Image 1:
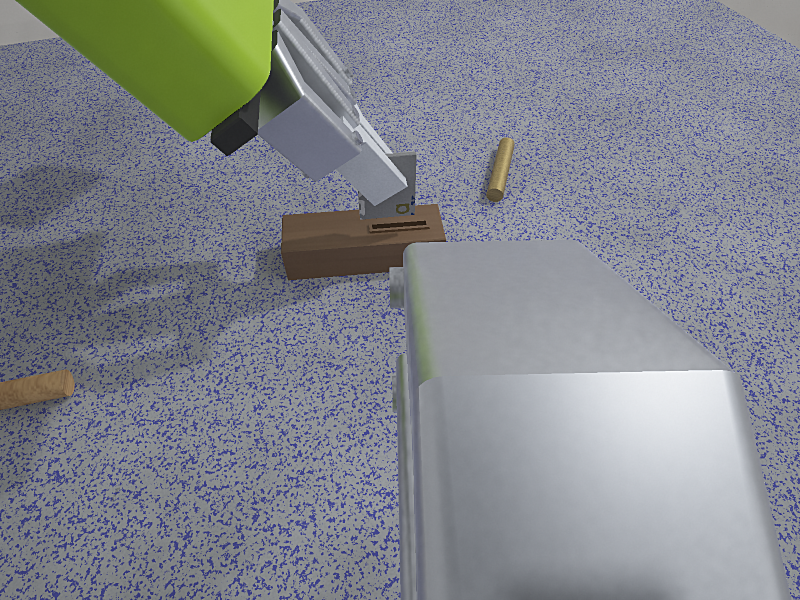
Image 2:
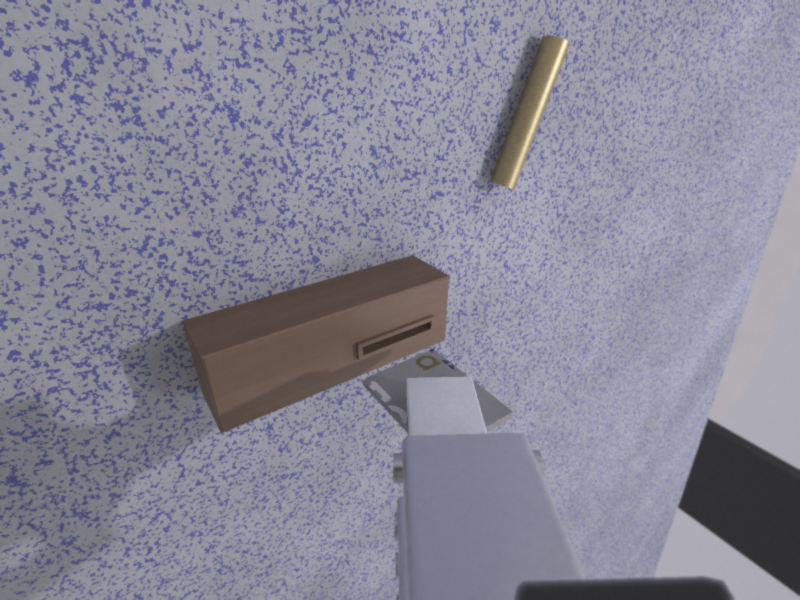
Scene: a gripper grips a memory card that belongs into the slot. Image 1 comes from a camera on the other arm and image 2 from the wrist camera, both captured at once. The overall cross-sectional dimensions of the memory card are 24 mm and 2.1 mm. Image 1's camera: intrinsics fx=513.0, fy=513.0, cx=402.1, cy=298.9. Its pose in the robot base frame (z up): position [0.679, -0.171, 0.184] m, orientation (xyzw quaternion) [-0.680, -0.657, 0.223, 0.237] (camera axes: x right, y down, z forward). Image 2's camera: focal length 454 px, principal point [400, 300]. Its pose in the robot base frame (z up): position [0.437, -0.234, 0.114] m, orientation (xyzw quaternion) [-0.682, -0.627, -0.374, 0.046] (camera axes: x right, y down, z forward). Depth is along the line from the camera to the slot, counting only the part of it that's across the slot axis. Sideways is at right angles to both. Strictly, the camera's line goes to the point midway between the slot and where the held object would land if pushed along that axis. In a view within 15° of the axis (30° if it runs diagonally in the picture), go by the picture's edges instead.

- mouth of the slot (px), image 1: [399, 224]
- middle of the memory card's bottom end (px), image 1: [387, 215]
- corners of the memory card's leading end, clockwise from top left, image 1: [359, 216], [413, 212], [414, 215], [360, 220]
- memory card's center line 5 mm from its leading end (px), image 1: [387, 207]
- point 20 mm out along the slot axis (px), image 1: [399, 190]
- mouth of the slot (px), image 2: [398, 337]
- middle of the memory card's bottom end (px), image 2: [398, 365]
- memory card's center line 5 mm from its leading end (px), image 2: [409, 375]
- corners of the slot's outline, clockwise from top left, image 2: [362, 347], [431, 321], [431, 328], [362, 355]
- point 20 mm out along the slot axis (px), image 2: [440, 372]
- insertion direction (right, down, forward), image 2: [-0.57, -0.41, 0.72]
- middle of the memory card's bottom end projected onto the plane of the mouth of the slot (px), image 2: [382, 351]
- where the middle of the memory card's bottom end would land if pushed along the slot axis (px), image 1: [387, 229]

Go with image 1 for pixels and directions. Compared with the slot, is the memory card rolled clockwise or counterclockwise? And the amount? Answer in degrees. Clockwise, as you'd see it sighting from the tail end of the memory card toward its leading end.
counterclockwise, 1°

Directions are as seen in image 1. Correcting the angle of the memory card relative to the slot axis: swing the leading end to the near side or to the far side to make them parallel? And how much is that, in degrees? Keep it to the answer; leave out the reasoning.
0°

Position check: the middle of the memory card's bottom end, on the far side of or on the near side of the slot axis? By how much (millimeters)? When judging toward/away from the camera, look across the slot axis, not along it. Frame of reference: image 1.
near side, 3.2 mm

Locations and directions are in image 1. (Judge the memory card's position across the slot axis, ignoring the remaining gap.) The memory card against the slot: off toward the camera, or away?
toward the camera
